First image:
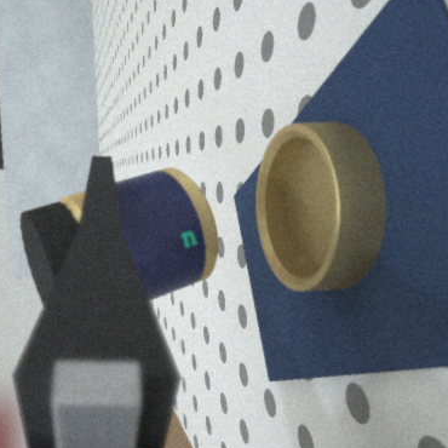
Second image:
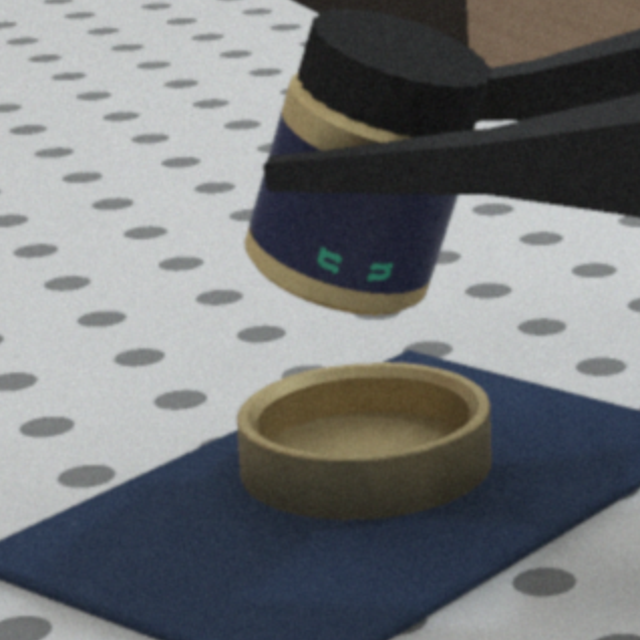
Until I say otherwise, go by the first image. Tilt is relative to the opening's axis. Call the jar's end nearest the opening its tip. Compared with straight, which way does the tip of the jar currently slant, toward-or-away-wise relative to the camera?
Away from the camera
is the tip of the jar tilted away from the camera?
yes
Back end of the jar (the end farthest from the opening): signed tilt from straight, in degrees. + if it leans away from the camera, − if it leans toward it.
-14.2°
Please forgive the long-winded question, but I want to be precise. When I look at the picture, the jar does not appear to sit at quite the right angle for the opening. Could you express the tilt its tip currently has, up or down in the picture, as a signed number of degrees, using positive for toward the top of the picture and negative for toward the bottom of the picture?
+13.3°
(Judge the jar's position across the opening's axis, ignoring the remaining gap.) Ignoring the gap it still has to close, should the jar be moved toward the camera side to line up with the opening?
Yes
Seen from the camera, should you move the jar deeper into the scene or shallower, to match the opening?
Shallower
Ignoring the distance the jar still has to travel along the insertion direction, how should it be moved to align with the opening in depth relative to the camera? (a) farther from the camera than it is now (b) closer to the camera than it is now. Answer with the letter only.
b
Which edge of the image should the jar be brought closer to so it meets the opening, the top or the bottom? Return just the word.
top
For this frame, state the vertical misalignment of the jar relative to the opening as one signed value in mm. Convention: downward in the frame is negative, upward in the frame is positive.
-3.1 mm
